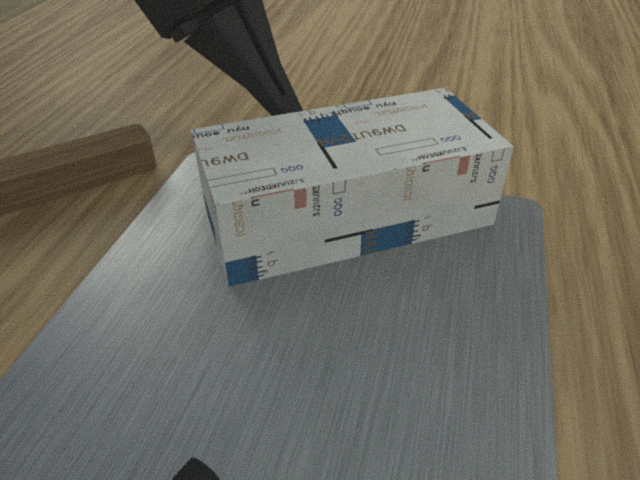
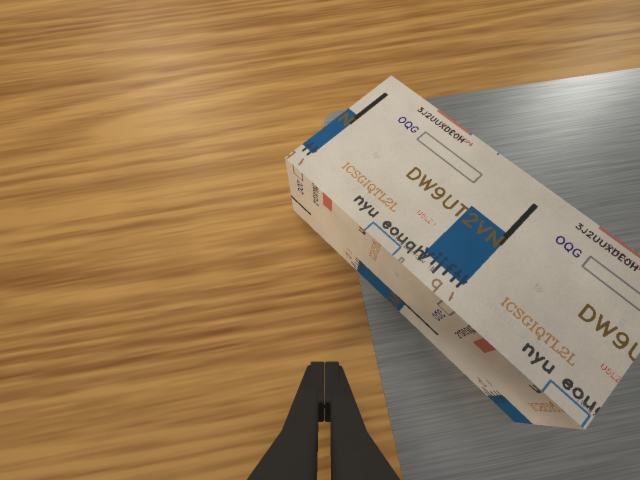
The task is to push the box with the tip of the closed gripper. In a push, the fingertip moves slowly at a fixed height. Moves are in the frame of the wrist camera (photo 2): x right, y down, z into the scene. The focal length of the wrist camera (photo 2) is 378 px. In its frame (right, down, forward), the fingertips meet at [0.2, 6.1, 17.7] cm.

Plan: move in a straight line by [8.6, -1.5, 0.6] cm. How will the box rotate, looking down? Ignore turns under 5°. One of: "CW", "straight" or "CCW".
CCW
